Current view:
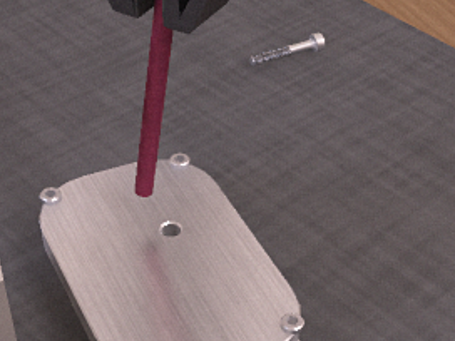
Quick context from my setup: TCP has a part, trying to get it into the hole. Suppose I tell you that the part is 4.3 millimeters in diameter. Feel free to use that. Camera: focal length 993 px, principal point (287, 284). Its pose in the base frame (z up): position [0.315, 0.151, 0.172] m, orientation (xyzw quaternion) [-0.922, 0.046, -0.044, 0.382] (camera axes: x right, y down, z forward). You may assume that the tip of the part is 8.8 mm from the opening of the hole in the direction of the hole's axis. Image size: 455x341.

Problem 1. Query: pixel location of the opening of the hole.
(170, 228)
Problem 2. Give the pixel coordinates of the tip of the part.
(143, 190)
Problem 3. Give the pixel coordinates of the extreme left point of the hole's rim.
(161, 229)
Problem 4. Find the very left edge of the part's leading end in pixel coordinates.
(134, 190)
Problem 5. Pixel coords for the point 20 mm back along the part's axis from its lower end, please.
(151, 124)
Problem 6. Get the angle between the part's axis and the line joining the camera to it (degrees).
47.0
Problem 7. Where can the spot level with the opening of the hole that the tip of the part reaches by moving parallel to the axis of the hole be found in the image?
(145, 219)
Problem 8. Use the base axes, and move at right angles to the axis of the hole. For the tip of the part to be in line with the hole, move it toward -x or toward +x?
+x
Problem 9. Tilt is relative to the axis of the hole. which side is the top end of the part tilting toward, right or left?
right
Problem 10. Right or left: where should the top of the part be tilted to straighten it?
left
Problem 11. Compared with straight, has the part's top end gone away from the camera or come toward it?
Toward
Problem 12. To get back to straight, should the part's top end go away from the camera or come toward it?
Away
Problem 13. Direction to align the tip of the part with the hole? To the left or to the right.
Right
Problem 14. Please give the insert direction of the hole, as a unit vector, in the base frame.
[0.00, 0.00, -1.00]
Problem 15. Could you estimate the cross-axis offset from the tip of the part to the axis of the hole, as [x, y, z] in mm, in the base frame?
[5.8, -3.9, 0.0]
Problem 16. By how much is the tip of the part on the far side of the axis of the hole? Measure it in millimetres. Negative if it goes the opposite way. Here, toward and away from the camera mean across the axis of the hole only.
+4.0
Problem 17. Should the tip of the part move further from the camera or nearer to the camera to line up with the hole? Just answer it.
Nearer
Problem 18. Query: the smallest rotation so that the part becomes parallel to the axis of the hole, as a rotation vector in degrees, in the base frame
[-4, -8, 0]
